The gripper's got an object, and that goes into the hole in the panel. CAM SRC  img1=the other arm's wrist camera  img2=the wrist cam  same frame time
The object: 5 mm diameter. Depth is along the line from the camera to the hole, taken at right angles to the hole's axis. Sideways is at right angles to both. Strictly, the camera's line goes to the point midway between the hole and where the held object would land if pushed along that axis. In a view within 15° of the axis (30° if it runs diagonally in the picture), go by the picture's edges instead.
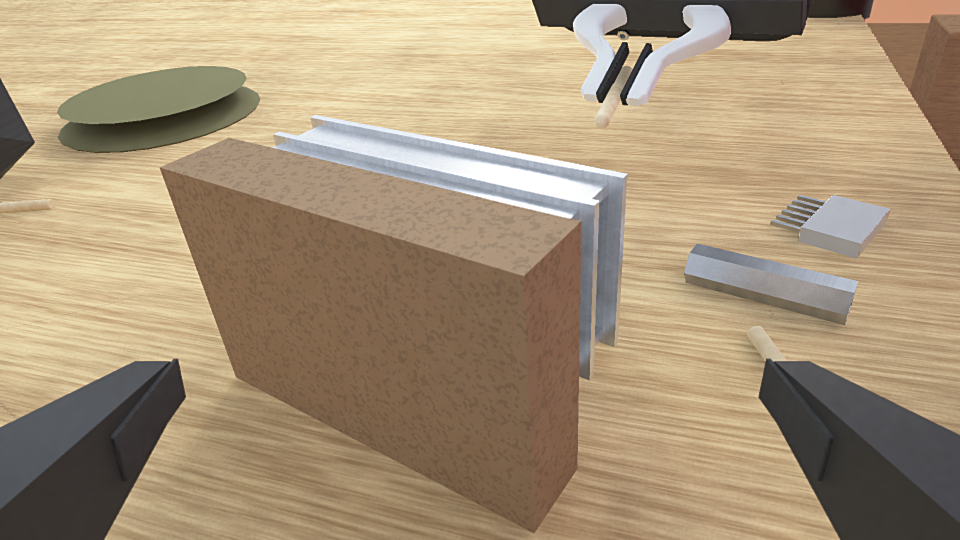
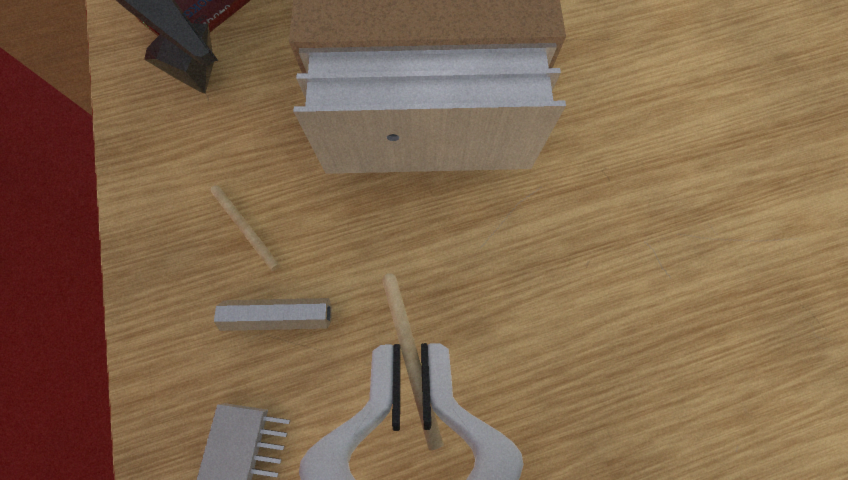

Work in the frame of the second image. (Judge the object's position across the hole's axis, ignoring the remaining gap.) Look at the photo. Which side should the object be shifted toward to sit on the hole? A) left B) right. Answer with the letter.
B
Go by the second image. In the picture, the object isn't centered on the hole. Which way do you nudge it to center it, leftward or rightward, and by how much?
Rightward, 2.0 mm
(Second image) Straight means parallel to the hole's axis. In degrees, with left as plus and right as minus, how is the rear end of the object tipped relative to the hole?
-15°
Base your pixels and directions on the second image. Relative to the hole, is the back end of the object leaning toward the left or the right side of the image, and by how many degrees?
Toward the right side, 15 degrees
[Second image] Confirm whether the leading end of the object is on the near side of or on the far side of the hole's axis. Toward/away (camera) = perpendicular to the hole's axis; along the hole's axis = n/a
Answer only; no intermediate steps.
near side
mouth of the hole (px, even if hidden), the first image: [500, 214]
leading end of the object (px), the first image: [600, 123]
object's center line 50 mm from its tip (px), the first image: [623, 77]
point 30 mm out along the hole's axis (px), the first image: [554, 171]
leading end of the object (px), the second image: [387, 273]
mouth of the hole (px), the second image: [393, 137]
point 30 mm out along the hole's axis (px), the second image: [393, 205]
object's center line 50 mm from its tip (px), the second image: [429, 423]
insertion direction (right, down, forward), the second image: [-0.03, -0.95, 0.30]
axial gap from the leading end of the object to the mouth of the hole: 58.0 mm
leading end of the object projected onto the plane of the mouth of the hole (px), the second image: [388, 130]
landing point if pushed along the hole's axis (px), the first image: [504, 197]
